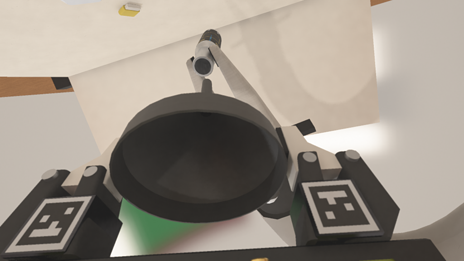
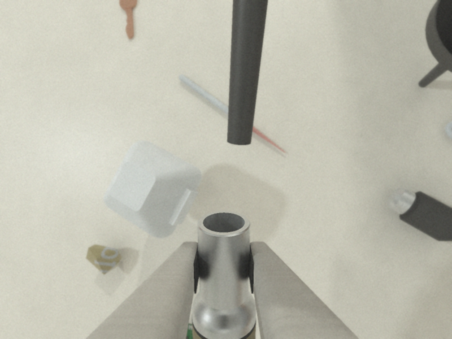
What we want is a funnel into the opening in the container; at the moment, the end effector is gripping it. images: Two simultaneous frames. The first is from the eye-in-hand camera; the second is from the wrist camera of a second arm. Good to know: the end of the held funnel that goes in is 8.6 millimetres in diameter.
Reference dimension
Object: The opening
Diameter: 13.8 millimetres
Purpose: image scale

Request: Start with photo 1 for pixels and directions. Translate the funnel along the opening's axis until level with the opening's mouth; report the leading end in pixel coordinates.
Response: [210, 69]
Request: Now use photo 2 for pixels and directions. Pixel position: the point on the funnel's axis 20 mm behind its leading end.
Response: [245, 66]
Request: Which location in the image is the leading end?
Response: [239, 141]
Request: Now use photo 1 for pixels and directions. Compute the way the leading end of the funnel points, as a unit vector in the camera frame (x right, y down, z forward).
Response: [-0.08, -0.62, 0.78]
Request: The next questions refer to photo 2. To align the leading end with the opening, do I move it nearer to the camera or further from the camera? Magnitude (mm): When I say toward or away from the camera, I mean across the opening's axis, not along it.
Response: 4.7 mm further
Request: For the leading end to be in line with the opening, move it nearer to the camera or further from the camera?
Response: further
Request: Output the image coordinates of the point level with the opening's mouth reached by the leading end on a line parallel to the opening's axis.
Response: [237, 229]
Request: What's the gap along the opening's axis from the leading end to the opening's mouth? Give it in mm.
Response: 27.6 mm
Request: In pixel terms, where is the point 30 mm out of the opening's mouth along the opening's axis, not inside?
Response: [223, 130]
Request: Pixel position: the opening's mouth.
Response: [223, 221]
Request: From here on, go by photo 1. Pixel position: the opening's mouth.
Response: [202, 66]
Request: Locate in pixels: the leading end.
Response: [207, 83]
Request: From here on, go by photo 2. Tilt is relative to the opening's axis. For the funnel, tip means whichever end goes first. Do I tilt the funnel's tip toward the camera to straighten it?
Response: Yes.
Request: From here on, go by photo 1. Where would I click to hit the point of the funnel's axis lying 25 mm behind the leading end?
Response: [206, 100]
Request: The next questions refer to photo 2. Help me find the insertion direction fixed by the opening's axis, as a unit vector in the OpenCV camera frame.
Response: [0.00, 0.95, 0.30]
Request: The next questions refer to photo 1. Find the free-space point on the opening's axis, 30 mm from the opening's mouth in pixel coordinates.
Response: [197, 81]
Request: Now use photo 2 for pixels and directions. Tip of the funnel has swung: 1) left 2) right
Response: 1
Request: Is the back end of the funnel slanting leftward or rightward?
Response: It slants rightward.
